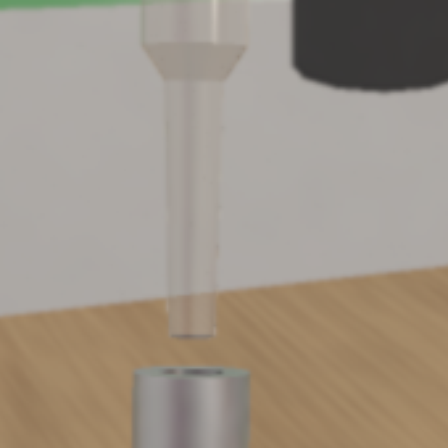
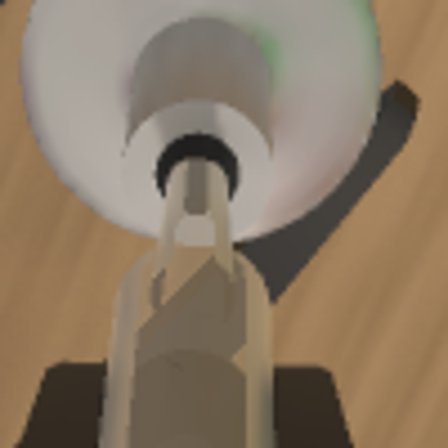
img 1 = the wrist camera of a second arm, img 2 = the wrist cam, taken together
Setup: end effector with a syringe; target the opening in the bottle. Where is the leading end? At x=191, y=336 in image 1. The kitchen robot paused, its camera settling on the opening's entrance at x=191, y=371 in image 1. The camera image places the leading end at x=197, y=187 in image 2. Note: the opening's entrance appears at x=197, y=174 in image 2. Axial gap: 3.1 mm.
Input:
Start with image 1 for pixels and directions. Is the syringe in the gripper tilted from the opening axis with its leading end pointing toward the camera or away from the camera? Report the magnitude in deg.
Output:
0 deg
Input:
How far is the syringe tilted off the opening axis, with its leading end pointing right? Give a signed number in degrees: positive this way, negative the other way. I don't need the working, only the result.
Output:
0
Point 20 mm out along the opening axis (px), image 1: x=193, y=138
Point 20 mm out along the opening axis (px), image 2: x=194, y=270
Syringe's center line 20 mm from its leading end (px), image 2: x=193, y=286
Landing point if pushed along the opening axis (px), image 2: x=197, y=174
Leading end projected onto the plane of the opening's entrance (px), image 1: x=191, y=371
